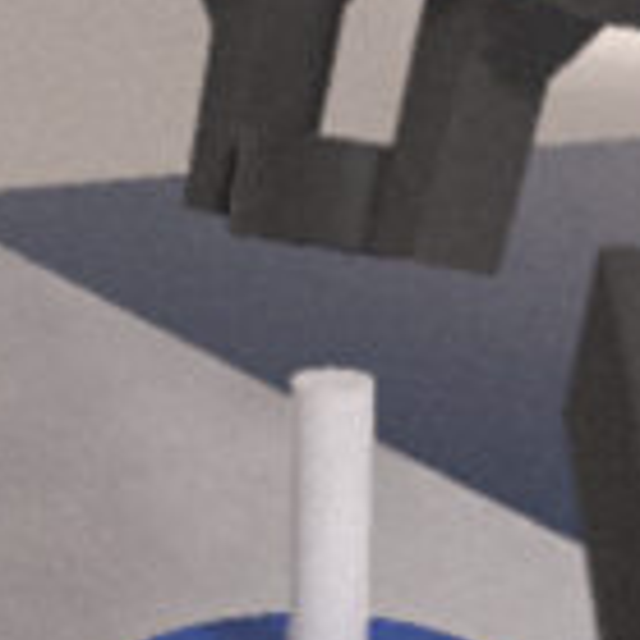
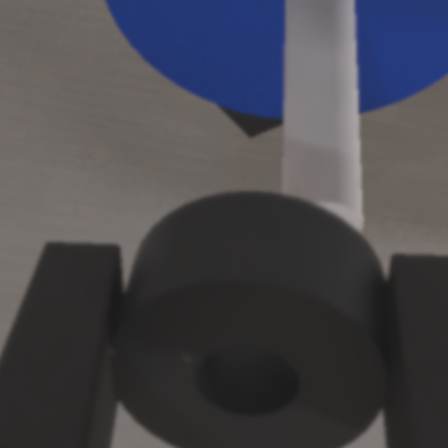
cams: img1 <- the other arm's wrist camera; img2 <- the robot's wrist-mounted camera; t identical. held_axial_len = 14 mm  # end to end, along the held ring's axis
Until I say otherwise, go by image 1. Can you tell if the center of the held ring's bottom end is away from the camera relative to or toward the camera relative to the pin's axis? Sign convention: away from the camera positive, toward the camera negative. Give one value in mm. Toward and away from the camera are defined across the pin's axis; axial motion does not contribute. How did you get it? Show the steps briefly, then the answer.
Image 1: leading end at x=335, y=251, pin at x=332, y=380
Image 2: leading end at x=259, y=289, pin at x=322, y=226
Let g be the gap along the axis, d the offset away from image 1's camera, and s the offset to the right in image 1
s ≈ 0.2 mm
In image 1 it looks 17.3 mm out along the axis: 0.96 g + 0.28 d = 17.3
In image 2 it looks -7.4 mm across the axis (right is positive): -0.68 d + 0.73 s = -7.4
Solving: g = 14.8 mm, d = 11.1 mm
=> 11.1

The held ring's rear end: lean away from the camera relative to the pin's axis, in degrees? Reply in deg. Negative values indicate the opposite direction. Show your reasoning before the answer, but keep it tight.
If it were straight, the held ring would be seen about 78° from end-on
It's seen about 90° from end-on
Its rear end leans 90 - 78 = 12° away from the camera, so its leading end points toward the camera
=> 12

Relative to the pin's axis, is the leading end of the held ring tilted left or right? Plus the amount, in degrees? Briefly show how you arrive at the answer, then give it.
Leading end at x=335, y=251
10 mm back along its center line: x=346, y=177
If it were straight, that would be at x=336, y=177
The difference has a component of 10.1 px right
At about 7.56 px/mm, that's 10.1 / 7.56 = 1.3 mm
Its rear end leans asin(1.3 / 10) = 7° that way, so its leading end points left
=> 7° left
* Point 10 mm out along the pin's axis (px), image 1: x=333, y=305
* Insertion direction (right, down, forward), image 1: [-0.01, 0.98, 0.21]
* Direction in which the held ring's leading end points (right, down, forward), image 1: [-0.15, 0.99, -0.01]
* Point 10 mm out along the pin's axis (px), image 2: x=323, y=291
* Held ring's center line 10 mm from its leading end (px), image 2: x=250, y=352
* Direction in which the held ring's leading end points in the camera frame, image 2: [0.07, -0.66, 0.75]
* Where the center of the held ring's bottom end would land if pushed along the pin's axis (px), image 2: x=262, y=188
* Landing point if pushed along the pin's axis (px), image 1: x=333, y=357

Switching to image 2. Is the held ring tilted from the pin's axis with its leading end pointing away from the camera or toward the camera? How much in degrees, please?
14° away

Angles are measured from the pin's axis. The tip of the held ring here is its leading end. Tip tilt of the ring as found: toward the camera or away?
As found, the tip is tilted 14° away from the camera.
